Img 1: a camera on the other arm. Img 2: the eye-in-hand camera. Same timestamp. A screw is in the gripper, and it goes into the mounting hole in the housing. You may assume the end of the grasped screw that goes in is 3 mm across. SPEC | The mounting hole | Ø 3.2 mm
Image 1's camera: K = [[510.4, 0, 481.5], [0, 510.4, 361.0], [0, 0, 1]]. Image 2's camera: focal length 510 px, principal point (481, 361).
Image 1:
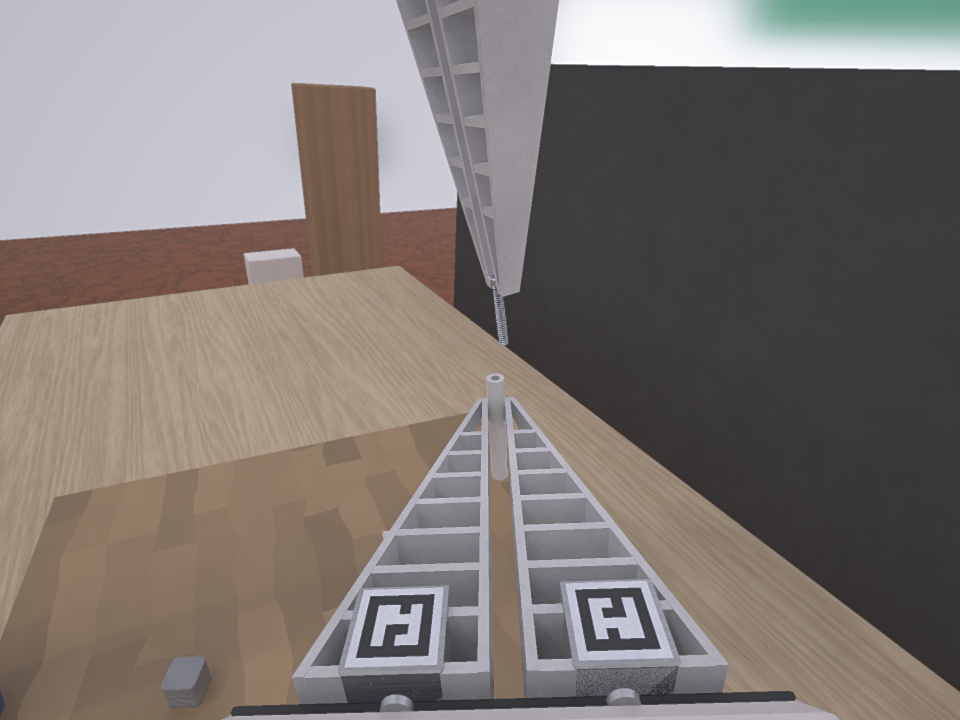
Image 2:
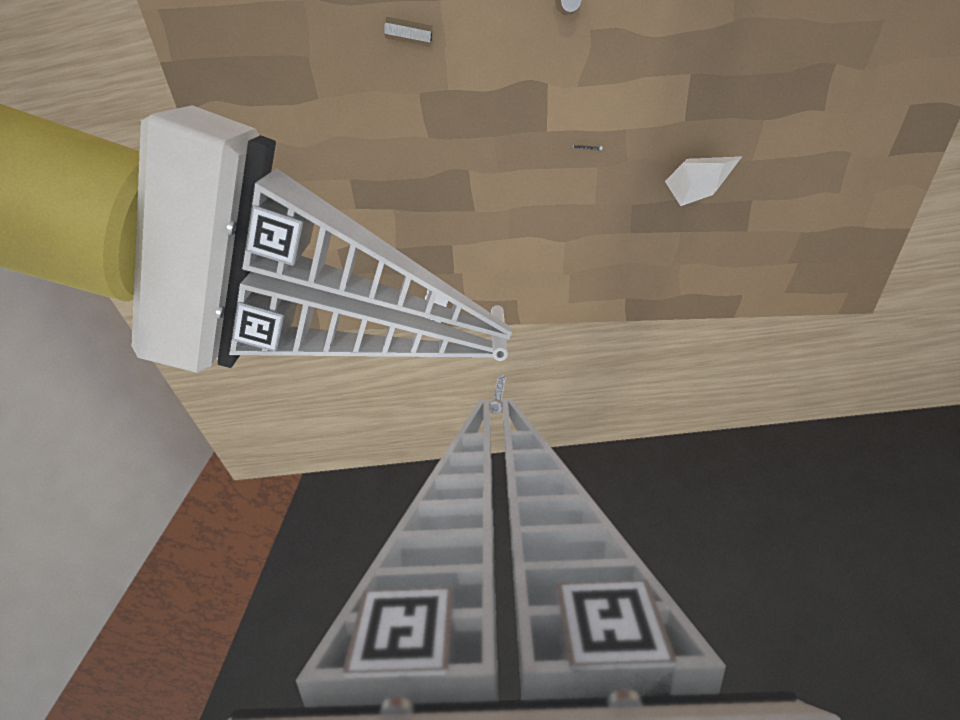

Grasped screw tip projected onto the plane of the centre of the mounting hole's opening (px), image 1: (504, 375)
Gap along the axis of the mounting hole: 12.4 mm
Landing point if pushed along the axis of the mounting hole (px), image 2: (500, 362)
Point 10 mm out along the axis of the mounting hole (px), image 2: (501, 367)
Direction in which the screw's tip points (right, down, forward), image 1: [0.12, 0.78, 0.61]
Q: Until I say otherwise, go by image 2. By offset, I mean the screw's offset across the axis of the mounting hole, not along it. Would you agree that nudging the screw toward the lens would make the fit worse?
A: No
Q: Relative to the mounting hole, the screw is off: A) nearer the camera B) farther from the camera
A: B
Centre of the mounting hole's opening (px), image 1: (495, 378)
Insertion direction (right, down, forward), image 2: [0.00, -0.50, 0.87]
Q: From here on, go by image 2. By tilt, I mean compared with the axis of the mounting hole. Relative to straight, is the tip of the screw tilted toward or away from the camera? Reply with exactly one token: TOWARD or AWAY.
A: AWAY
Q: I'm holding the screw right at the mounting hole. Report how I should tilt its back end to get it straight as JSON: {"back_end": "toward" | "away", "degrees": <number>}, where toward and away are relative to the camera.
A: {"back_end": "away", "degrees": 7.4}
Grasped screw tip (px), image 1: (503, 343)
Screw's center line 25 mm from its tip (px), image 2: (495, 408)
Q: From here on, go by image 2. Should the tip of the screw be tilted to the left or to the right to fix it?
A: The tip should be tilted to the left.
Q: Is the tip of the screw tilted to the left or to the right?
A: The tip is tilted to the right.
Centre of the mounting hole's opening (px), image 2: (500, 354)
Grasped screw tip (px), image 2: (501, 378)
